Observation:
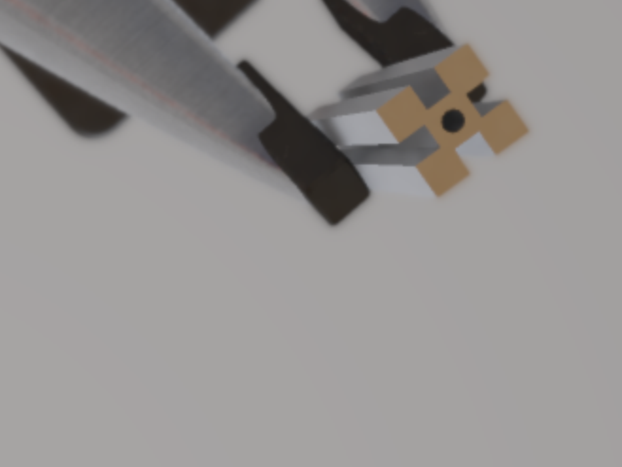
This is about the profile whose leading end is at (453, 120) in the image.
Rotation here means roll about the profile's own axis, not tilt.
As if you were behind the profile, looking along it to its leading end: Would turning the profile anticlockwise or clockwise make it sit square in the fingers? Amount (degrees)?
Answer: clockwise, 5°
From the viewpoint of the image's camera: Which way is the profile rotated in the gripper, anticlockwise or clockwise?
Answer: clockwise
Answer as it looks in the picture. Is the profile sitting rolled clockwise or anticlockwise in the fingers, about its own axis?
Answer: clockwise
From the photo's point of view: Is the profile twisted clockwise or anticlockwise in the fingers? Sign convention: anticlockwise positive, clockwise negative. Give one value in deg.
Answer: -5
